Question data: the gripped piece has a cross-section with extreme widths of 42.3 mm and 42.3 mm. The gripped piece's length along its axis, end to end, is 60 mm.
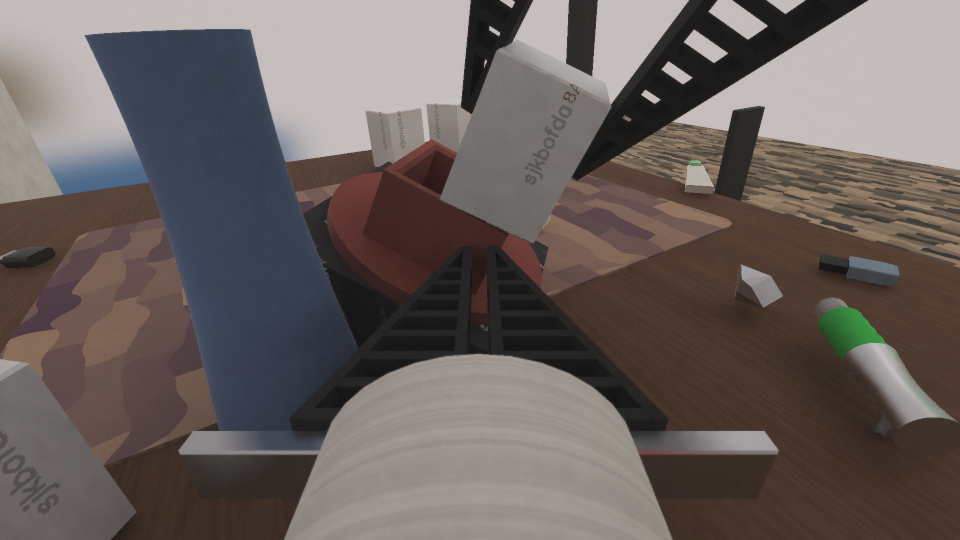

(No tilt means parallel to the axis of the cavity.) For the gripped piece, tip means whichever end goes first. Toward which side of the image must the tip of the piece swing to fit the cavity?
Left

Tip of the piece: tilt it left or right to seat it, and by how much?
Left by 2°

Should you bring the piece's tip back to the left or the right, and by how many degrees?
The left, 2°

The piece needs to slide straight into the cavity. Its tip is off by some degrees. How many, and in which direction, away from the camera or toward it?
2 degrees, away from the camera.

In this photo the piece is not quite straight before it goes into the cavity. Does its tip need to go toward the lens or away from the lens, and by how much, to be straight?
Toward the lens, 2°

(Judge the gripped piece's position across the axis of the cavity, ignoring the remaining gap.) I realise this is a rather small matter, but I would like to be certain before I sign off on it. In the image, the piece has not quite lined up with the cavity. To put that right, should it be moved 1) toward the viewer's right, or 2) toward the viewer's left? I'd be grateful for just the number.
2

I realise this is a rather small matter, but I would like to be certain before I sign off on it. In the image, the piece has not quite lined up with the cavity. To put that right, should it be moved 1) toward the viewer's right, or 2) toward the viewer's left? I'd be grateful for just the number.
2

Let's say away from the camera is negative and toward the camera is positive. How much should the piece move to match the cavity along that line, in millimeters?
-10 mm

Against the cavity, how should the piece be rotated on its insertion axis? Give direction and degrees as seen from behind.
Clockwise 3°
